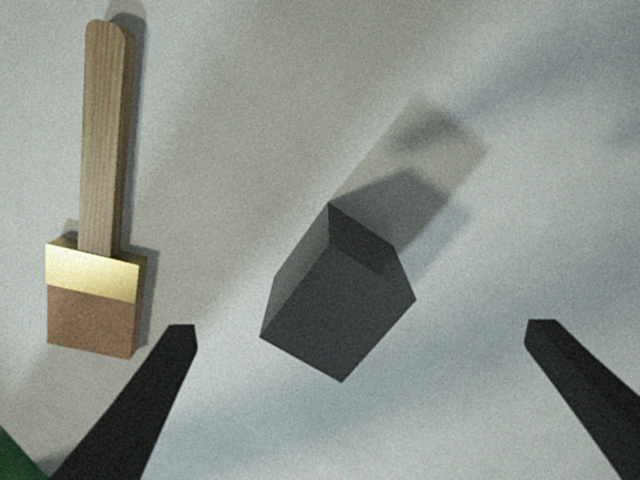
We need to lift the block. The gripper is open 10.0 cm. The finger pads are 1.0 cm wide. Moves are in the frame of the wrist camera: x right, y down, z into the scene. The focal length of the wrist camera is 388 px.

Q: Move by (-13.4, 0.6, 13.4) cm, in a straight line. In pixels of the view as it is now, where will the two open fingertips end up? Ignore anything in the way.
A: (56, 294) and (209, 291)

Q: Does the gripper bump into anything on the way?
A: Yes

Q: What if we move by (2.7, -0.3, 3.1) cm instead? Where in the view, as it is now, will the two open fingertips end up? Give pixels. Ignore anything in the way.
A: (291, 308) and (553, 304)

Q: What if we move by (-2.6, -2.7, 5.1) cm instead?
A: (173, 244) and (404, 240)
